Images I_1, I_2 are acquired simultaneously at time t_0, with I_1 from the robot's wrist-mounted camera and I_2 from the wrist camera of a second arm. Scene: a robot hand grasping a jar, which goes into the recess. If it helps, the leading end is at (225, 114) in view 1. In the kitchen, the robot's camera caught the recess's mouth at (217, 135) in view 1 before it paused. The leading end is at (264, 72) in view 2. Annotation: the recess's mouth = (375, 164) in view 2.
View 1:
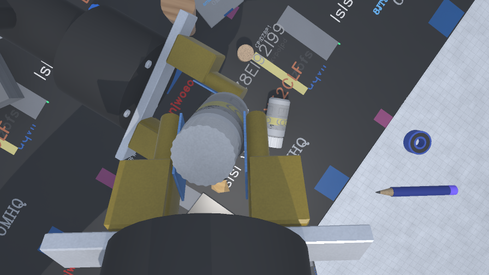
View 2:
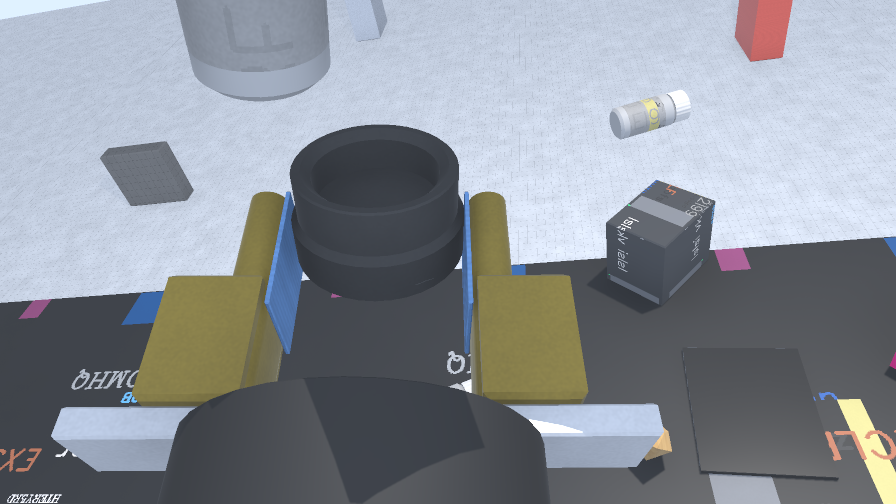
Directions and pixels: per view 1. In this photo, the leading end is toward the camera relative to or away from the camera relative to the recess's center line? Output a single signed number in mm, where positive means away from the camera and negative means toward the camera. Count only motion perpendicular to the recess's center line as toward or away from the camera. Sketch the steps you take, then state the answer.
View 1: leading end at (225, 114), recess at (217, 135)
View 2: leading end at (264, 72), recess at (375, 164)
Let g be the gap along the axis, d the offset away from view 1's camera, and s the offset to the right in view 1
s ≈ 1.8 mm
In view 1 it looks -11.5 mm out along the axis: 0.31 g + 0.95 d - 0.01 s = -11.5
In view 2 it looks 18.5 mm out along the axis: 0.85 g + 0.08 d + 0.52 s = 18.5
Solving: g = 22.5 mm, d = -19.4 mm
So: -19.4
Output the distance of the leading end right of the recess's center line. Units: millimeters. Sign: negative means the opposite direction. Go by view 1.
1.8
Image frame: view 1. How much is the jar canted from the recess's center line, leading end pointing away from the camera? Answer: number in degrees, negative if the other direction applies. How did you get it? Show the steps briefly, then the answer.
Leading end at (225, 114)
50 mm back along its center line: (206, 149)
If it were straight, that would be at (219, 147)
The difference has a component of 4.6 px away from the camera
At about 2.47 px/mm, that's 4.6 / 2.47 = 1.9 mm
Its back end leans asin(1.9 / 50) = 2° that way, so its leading end points toward the camera
So: -2
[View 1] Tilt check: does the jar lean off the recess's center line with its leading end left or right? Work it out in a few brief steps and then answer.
Leading end at (225, 114)
50 mm back along its center line: (206, 149)
If it were straight, that would be at (219, 147)
The difference has a component of 11.7 px left
At about 2.65 px/mm, that's 11.7 / 2.65 = 4.4 mm
Its back end leans asin(4.4 / 50) = 5° that way, so its leading end points right
So: right
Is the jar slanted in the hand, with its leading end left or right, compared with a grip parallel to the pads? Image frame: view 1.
right
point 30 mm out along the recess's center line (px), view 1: (213, 153)
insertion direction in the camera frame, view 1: [0.00, -0.31, 0.95]
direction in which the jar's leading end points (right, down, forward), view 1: [0.09, -0.32, 0.94]
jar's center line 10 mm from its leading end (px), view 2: (256, 20)
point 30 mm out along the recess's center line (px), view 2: (364, 26)
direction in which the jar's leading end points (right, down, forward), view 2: [-0.07, 0.71, 0.70]
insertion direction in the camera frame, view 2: [-0.01, 0.77, 0.64]
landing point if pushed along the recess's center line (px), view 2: (283, 172)
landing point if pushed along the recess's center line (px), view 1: (227, 105)
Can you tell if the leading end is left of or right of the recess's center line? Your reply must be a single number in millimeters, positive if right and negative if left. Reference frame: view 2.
-19.5
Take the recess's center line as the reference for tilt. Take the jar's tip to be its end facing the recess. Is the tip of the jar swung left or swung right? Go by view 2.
It's swung left.
